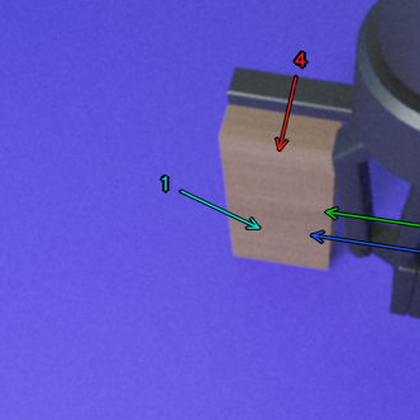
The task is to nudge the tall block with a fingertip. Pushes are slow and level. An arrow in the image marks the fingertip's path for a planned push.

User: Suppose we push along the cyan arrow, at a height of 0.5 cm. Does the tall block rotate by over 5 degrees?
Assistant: No
